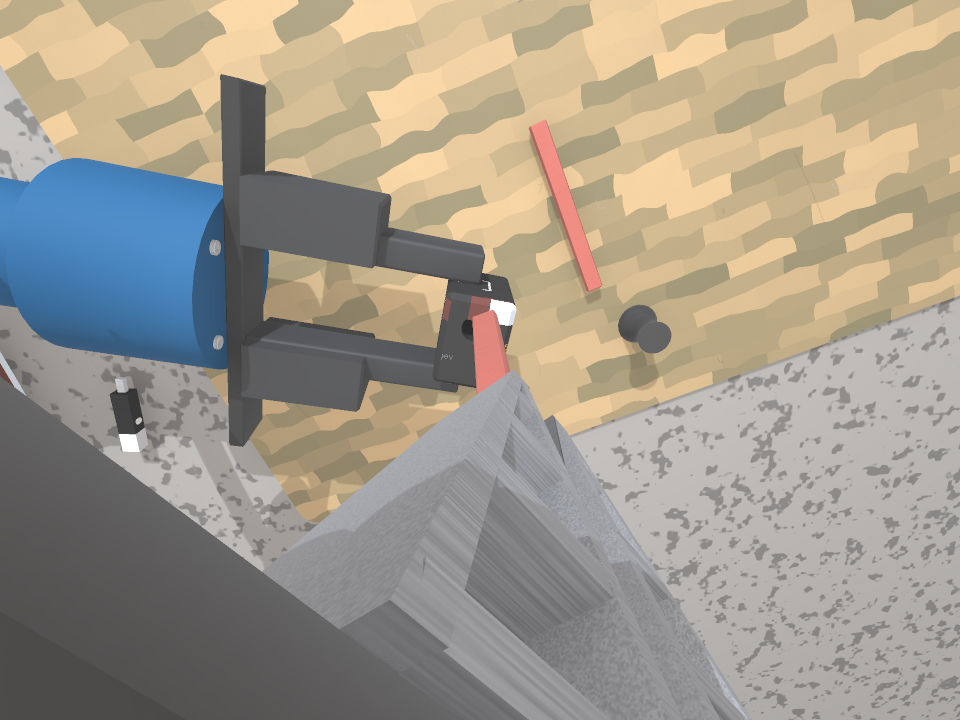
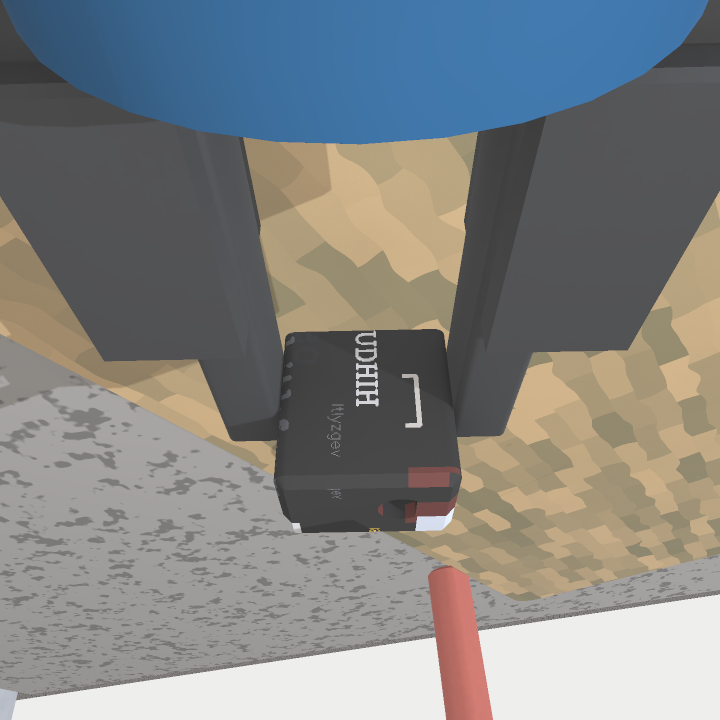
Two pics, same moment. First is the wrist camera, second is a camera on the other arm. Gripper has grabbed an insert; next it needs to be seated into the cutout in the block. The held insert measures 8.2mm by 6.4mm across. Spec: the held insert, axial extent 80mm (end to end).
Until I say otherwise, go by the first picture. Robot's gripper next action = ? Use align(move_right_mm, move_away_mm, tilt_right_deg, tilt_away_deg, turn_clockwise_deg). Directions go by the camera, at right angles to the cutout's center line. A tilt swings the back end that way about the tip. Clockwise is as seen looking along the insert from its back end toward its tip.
align(-3.7, 7.6, -1, 3, 32)
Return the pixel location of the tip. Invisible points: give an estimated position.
[485, 319]
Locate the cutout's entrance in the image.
[474, 328]
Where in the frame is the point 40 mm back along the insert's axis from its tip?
[492, 369]
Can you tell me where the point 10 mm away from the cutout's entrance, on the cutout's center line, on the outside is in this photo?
[475, 339]
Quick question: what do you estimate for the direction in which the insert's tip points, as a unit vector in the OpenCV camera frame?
[-0.04, -0.37, 0.93]
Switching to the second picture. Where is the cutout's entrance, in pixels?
[401, 509]
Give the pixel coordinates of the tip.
[449, 572]
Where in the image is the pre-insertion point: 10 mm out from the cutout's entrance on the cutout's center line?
[404, 560]
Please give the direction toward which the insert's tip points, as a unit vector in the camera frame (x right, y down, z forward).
[-0.06, -0.79, 0.61]
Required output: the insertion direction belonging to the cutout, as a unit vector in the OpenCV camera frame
[-0.01, -0.79, 0.61]
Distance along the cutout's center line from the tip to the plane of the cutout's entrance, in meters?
0.0118 m
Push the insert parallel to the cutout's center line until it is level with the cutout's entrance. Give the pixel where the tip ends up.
[443, 511]
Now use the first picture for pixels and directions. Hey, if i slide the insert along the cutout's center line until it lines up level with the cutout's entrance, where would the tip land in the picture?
[483, 307]
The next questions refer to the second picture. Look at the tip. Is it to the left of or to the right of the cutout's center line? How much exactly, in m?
Right, 0.0081 m
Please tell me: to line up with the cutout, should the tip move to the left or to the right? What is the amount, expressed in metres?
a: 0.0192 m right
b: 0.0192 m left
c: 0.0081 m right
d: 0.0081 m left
d
